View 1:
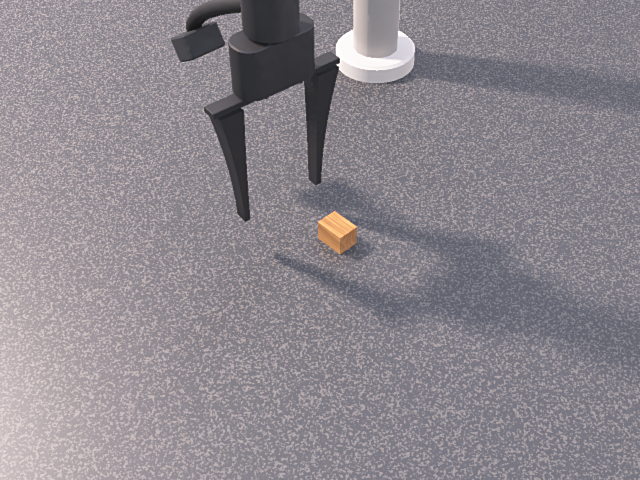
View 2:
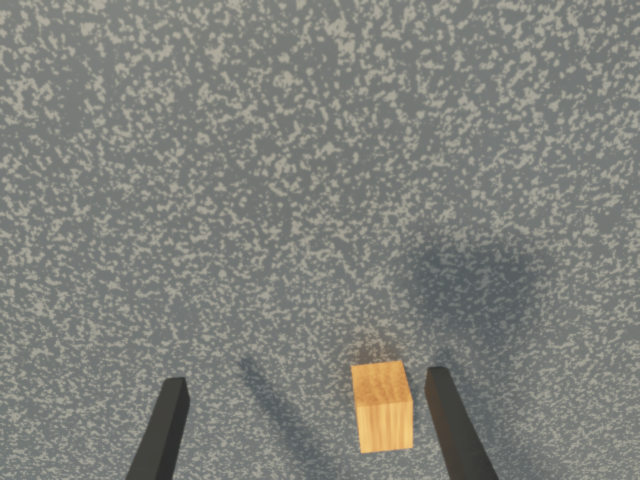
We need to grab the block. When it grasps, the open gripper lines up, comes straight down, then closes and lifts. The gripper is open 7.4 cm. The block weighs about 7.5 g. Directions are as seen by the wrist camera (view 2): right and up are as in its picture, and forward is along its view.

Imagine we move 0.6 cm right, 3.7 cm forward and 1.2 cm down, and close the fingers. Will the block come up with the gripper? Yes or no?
No

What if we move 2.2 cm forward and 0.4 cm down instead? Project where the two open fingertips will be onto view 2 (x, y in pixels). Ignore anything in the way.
(206, 379) and (411, 370)

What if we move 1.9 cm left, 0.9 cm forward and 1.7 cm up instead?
(137, 328) and (361, 319)

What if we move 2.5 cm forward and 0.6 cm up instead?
(208, 349) and (409, 341)
